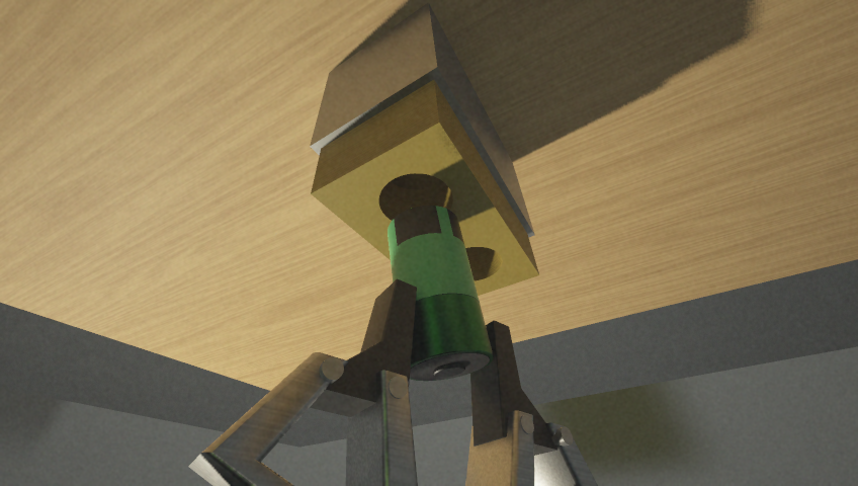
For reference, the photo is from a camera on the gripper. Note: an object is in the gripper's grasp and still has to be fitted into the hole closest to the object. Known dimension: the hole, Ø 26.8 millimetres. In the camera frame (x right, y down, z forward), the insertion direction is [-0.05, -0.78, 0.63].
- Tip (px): [423, 228]
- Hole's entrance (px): [416, 202]
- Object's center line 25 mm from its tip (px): [434, 289]
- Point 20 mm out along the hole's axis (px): [417, 245]
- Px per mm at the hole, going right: 2.8
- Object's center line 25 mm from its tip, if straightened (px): [426, 287]
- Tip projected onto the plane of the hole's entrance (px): [422, 213]

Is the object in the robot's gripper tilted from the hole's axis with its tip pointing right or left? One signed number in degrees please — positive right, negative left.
-6.0

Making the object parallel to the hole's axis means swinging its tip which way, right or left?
Right

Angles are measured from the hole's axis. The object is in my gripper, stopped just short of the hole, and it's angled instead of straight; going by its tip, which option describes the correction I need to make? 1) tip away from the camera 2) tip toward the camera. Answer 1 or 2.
1

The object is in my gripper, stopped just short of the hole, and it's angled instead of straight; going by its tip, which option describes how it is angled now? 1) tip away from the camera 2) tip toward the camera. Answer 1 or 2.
2

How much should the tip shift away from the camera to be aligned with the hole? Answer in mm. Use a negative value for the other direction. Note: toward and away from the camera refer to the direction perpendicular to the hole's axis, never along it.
-6.0
